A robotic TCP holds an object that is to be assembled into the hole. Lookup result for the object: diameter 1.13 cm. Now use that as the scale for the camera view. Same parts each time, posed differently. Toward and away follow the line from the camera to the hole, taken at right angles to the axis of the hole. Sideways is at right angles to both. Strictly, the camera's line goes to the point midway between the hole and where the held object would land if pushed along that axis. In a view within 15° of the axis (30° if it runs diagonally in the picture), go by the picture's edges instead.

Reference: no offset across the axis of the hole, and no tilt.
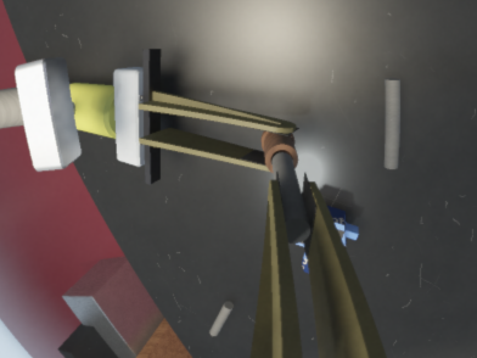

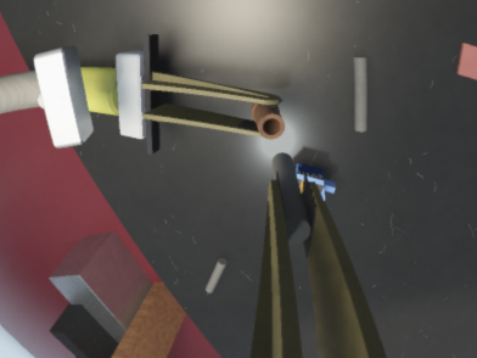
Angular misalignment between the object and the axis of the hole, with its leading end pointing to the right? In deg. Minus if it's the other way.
3
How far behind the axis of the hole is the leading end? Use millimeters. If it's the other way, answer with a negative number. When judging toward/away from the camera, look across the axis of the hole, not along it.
0

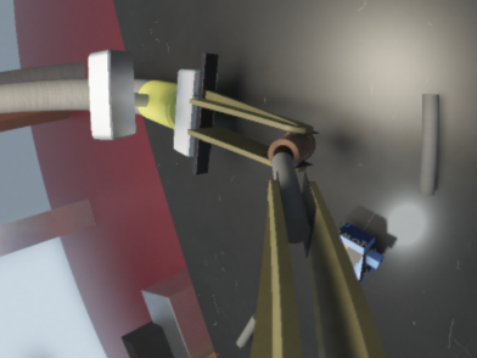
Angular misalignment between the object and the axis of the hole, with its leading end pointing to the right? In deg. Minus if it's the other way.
-24
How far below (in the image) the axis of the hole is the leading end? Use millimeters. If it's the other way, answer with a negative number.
2

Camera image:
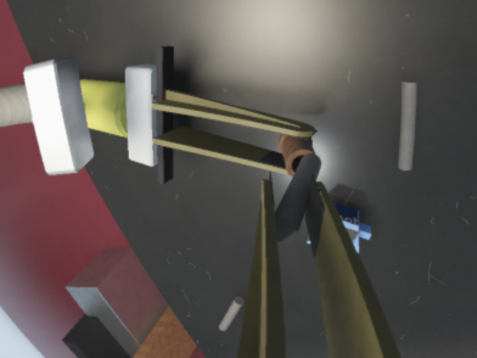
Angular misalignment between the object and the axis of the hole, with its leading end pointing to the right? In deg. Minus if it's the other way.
16
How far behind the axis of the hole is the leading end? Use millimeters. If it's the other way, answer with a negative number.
-1

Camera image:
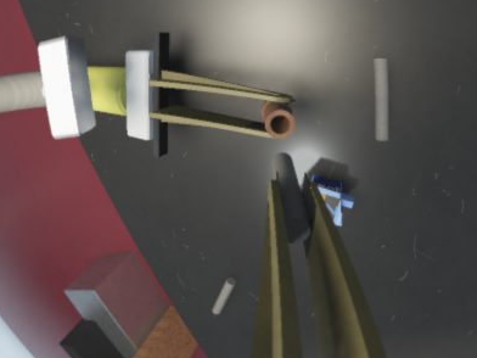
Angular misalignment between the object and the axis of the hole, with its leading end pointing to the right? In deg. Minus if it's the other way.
0
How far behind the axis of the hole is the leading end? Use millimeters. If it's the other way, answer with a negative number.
12

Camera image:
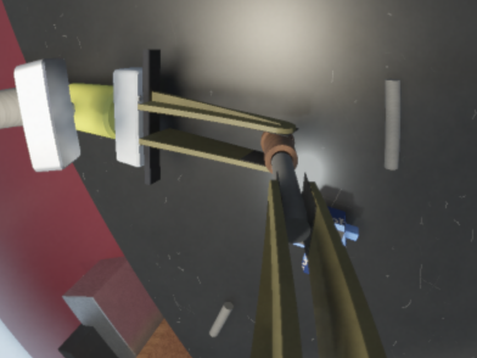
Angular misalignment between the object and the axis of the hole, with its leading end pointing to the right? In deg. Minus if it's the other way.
0
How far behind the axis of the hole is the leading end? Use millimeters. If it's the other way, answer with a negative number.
0

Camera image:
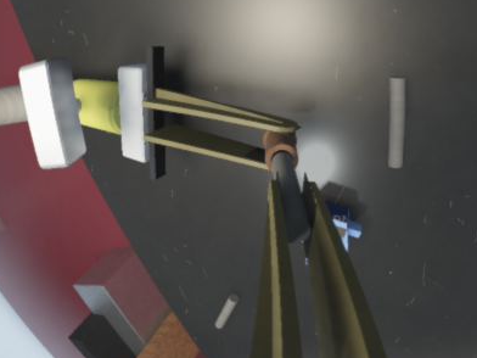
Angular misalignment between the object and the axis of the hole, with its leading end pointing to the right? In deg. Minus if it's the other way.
-2
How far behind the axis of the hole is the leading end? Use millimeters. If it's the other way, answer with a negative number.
0

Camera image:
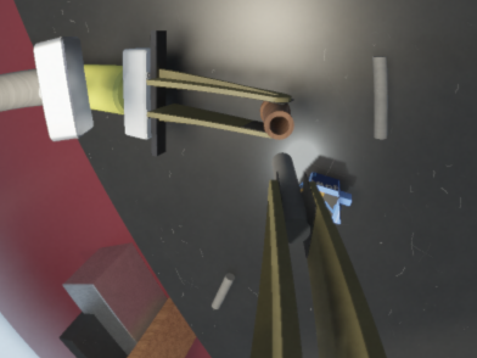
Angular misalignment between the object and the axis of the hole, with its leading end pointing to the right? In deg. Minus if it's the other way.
0
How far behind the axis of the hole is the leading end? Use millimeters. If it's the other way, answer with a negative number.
11
